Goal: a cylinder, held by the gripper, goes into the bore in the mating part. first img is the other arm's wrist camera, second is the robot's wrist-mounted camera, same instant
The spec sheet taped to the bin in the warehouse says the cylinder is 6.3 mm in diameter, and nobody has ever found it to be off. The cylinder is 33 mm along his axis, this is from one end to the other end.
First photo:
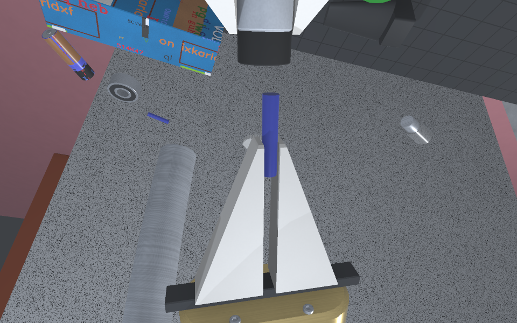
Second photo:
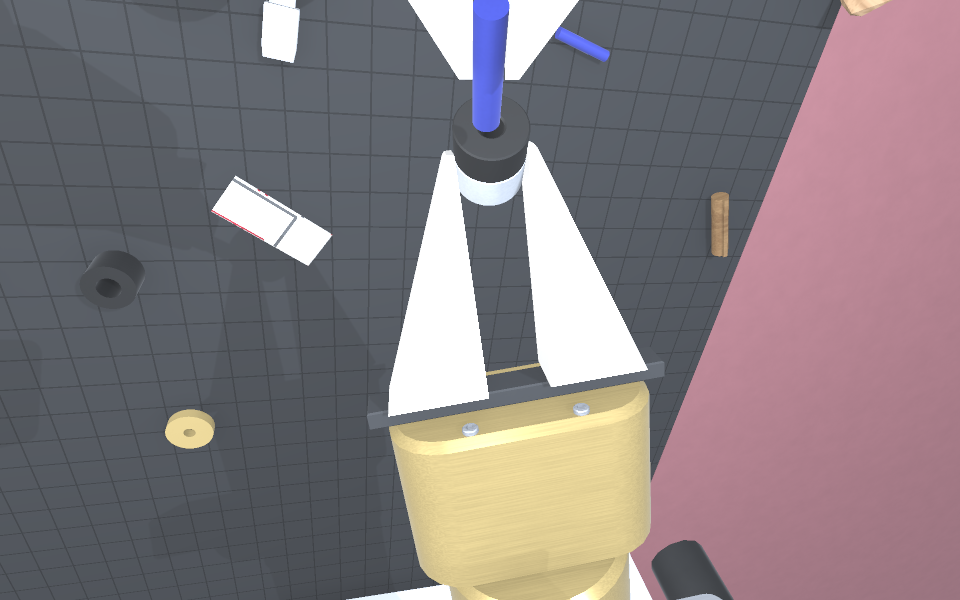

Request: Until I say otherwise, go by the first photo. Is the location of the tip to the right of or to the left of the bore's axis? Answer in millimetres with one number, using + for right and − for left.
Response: 2.8
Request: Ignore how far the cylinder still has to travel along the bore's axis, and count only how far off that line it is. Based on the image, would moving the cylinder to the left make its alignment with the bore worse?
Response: No
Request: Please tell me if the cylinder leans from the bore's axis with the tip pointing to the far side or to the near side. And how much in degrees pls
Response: far side, 1 degree
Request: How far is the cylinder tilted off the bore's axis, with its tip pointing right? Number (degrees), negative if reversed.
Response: 0
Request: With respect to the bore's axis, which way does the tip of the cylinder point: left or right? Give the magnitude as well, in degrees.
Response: 0 degrees
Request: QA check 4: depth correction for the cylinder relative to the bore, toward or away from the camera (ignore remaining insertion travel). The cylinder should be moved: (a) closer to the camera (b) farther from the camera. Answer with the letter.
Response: b
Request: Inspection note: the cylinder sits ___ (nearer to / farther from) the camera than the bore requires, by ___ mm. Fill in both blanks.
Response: Nearer to, 5.4 mm
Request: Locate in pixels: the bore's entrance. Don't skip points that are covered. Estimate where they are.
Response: [263, 62]
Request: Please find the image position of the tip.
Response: [270, 93]
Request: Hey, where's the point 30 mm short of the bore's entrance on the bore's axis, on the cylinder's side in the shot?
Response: [262, 138]
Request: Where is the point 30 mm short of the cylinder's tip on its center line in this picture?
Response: [269, 168]
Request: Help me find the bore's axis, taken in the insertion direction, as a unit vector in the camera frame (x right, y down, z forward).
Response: [0.01, -0.91, -0.42]
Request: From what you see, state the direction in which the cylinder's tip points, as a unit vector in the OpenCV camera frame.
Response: [0.01, -0.92, -0.40]
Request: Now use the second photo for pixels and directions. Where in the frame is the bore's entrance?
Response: [491, 125]
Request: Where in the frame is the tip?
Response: [486, 120]
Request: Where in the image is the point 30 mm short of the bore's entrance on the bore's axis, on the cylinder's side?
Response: [496, 33]
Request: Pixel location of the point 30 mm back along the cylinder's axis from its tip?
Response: [490, 17]
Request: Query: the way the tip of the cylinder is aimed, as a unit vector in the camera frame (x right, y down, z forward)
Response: [-0.02, 0.30, 0.95]
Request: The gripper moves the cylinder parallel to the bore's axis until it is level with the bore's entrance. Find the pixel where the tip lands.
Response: [485, 146]
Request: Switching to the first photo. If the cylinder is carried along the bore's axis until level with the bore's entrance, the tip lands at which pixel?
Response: [271, 64]
